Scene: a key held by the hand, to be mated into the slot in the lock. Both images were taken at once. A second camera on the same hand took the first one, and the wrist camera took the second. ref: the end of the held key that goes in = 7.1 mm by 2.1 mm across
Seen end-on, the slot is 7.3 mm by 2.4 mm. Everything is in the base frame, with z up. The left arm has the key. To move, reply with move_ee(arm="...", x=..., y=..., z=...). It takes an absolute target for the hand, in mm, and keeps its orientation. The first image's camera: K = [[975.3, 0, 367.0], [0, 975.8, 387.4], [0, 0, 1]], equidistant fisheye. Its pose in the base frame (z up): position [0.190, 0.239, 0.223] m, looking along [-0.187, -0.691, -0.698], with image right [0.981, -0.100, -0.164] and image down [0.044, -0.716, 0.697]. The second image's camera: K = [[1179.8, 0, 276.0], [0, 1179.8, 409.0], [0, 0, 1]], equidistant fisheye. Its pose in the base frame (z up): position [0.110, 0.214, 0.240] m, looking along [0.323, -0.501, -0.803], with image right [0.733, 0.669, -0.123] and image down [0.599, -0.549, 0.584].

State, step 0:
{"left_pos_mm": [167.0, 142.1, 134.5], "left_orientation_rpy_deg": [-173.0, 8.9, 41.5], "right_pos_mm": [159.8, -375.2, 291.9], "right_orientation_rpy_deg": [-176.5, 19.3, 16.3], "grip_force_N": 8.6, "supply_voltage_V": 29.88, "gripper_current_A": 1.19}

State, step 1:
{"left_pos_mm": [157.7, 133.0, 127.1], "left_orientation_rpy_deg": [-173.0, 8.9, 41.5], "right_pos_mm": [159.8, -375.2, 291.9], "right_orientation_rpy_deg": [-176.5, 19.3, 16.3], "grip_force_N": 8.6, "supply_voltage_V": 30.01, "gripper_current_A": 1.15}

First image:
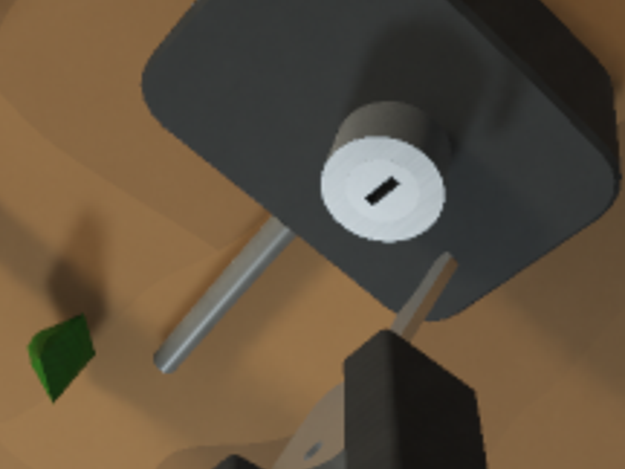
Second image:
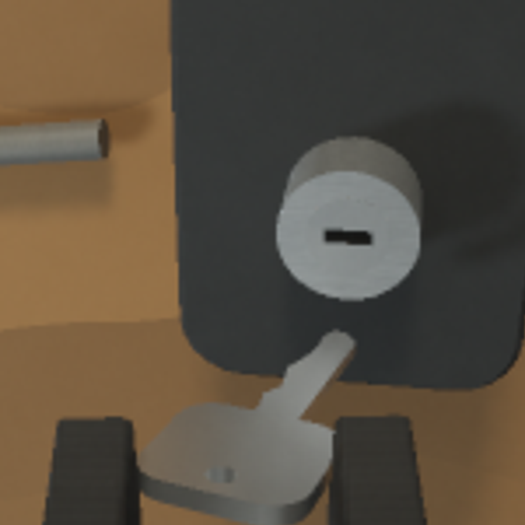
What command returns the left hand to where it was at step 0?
move_ee(arm="left", x=167.0, y=142.1, z=134.5)
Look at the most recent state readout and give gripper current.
1.15 A
